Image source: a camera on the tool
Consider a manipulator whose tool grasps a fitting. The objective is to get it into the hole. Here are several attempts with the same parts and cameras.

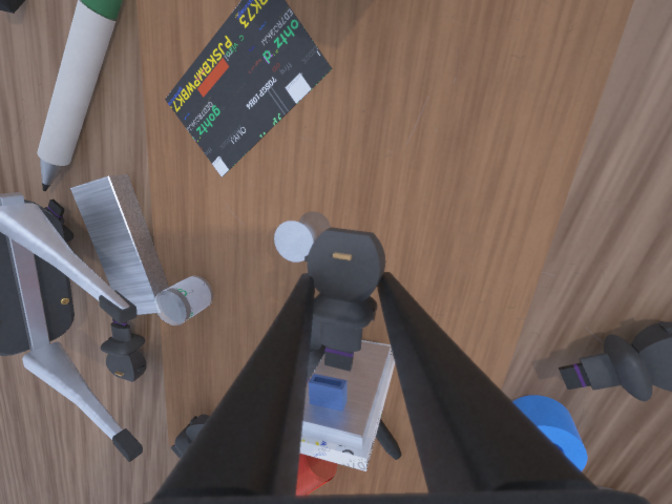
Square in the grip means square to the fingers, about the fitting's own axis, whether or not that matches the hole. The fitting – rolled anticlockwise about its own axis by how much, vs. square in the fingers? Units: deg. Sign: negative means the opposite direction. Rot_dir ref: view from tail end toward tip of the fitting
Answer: -18
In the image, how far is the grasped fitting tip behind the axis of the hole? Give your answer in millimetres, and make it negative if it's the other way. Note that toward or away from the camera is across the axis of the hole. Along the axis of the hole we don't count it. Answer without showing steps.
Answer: -2.2
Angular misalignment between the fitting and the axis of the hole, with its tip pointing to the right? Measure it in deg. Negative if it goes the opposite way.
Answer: -5
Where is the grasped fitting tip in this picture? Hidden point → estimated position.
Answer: (338, 366)
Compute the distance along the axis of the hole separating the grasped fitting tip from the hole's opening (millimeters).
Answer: 8.5 mm

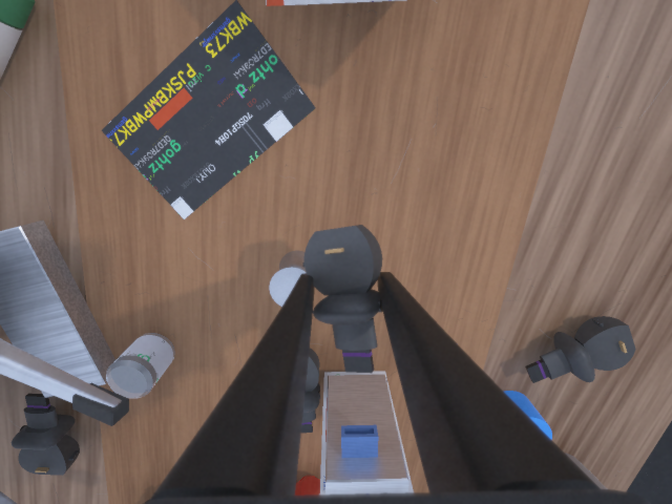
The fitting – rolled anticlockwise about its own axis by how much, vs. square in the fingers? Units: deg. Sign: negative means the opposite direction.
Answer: -24
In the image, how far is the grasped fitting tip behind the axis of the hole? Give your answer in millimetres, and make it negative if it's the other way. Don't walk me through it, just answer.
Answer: -0.2
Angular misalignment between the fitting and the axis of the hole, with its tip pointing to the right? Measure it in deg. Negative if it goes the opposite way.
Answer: +9
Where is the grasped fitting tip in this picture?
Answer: (359, 371)
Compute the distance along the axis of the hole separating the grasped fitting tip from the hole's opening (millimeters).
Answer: 28.7 mm

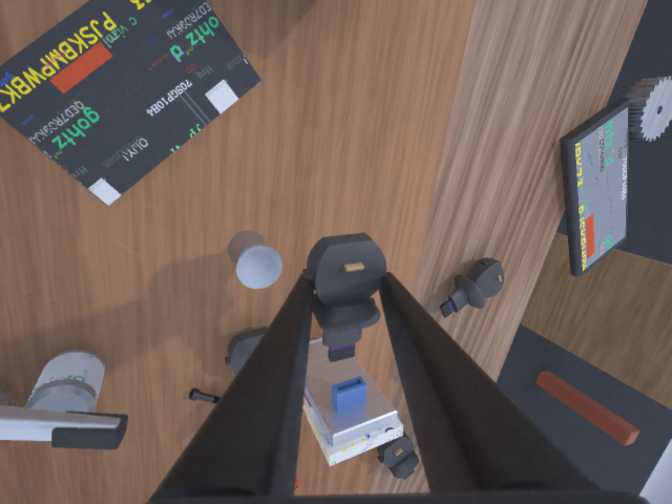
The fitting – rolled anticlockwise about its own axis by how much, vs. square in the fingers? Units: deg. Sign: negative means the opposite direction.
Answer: +19
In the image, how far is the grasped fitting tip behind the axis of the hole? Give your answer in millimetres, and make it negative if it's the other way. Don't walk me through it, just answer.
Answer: -3.8
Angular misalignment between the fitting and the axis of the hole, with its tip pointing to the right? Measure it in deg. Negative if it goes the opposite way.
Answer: -2
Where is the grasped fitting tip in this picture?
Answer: (341, 357)
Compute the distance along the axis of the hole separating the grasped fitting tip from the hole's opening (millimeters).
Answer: 17.3 mm

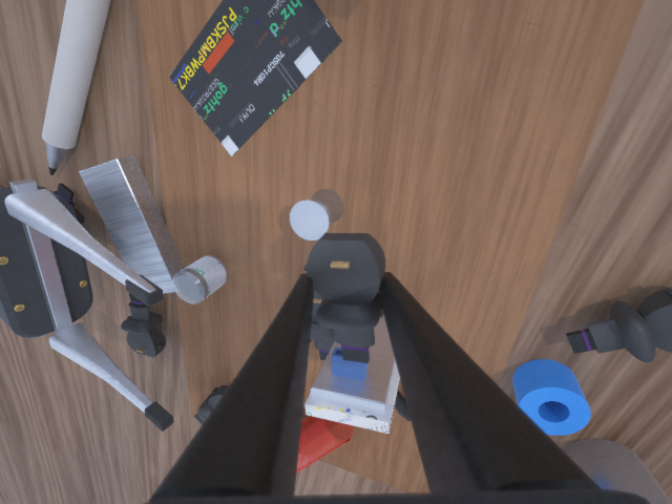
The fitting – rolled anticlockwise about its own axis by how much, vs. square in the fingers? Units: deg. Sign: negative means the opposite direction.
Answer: -18
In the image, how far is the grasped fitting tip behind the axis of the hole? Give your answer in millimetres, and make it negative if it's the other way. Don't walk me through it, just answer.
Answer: -6.6
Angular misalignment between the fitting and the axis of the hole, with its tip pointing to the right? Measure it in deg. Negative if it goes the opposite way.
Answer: +4
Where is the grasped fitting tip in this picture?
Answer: (356, 360)
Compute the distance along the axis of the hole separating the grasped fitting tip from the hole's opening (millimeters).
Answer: 2.2 mm

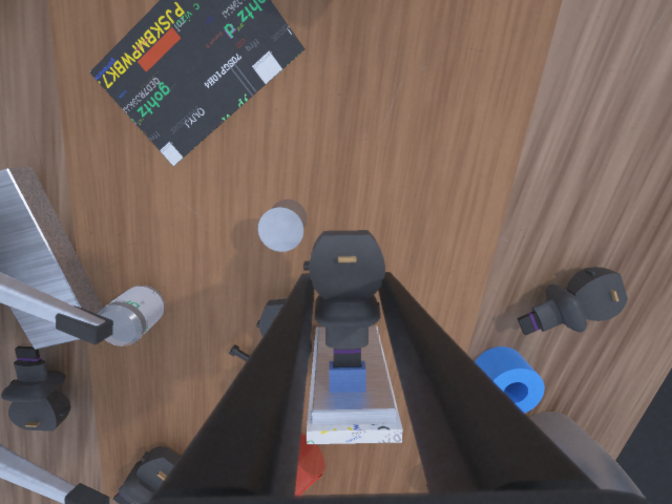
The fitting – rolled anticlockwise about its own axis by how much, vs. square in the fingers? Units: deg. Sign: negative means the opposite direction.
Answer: 0
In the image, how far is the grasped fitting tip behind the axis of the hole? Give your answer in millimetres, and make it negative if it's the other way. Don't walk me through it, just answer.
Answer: 0.0
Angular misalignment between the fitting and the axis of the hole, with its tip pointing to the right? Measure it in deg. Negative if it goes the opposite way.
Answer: 0
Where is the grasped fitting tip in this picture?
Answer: (347, 364)
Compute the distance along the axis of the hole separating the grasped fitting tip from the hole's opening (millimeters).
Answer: 0.2 mm

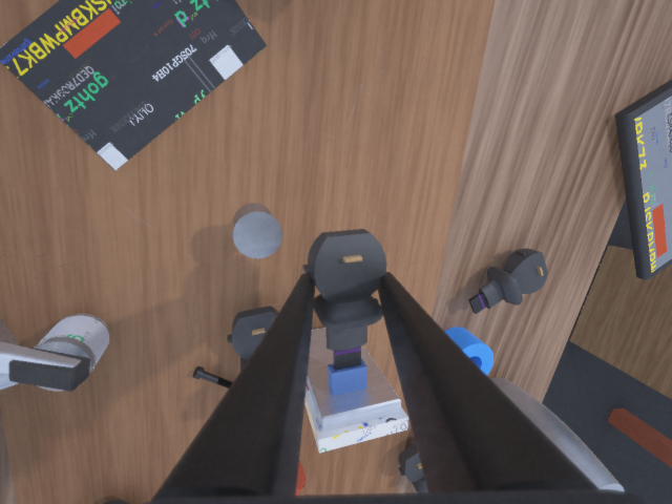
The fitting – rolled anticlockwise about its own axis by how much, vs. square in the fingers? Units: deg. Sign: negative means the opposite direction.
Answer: +16
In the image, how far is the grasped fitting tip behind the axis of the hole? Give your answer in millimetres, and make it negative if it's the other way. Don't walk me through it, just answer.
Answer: +0.1
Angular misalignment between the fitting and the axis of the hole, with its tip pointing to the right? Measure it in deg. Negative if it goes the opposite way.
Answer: 0
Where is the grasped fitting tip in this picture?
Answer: (347, 364)
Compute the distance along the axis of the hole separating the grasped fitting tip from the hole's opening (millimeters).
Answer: 0.2 mm

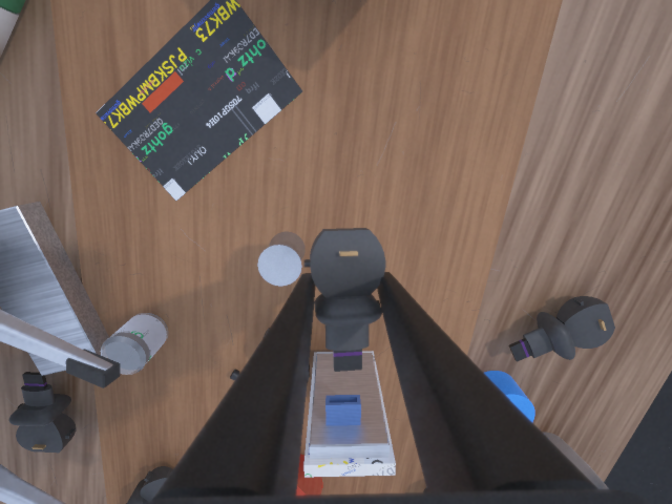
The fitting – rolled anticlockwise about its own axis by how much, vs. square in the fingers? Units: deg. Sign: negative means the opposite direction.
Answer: +5
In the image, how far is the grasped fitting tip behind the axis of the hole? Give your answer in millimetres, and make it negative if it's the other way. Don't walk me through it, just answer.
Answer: -5.2
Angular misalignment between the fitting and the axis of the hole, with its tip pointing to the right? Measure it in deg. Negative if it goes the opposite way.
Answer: 0
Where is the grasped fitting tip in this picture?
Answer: (347, 369)
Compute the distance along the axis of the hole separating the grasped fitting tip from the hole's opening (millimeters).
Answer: 18.9 mm

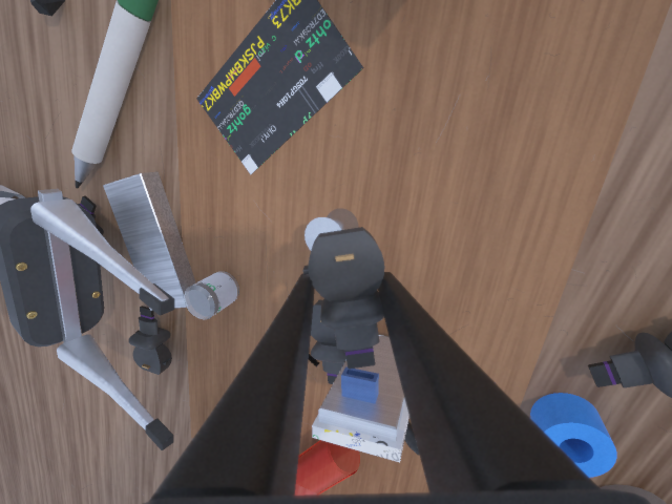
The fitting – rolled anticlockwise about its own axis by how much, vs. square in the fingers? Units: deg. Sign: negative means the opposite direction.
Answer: 0
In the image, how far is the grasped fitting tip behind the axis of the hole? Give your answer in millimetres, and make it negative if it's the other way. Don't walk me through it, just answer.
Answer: -5.0
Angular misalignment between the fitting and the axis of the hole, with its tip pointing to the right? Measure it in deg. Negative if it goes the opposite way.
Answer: +8
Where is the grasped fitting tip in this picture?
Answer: (361, 365)
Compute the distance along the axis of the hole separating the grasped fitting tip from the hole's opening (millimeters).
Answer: 7.9 mm
